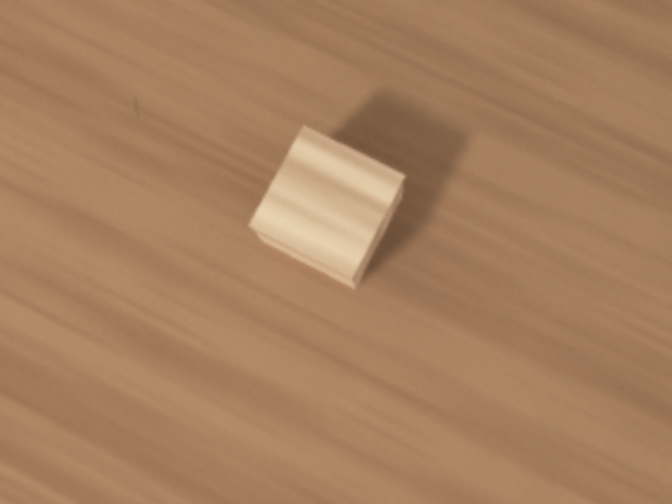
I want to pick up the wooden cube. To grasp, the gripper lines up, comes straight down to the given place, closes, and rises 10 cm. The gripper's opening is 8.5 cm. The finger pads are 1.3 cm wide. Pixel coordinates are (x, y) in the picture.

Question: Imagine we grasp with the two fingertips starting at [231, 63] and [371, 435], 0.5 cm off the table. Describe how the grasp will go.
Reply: It slips out as the fingers close.
